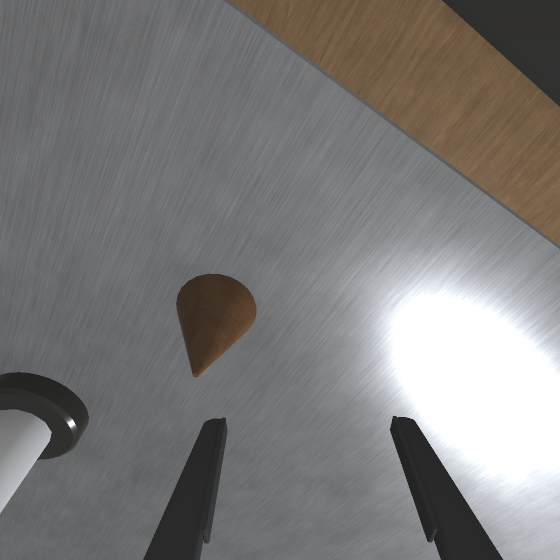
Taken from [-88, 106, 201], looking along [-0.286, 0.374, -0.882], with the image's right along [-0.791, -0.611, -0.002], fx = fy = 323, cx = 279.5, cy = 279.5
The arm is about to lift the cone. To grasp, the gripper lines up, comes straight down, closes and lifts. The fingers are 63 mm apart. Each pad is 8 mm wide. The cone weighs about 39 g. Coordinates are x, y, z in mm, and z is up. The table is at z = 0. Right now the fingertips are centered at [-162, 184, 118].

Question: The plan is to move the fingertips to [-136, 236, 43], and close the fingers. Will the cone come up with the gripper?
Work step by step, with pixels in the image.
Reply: Open fingertips: [163, 347] and [264, 346]
Their height above the table: 43 mm
Way in: clear.
The fingers overlap it by 23 mm from their tips.
Width at the pads: 22 mm
Once gripped, the pads press on it about 25° from head-on.
Weight: about 39 g
Center of mass: [212, 323], 0 mm horizontally from the middle of where it's gripped
The pads can hold that.
Answer: Yes

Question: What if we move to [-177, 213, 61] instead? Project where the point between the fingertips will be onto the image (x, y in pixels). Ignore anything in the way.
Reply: [288, 375]

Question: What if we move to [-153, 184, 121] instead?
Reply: [290, 421]
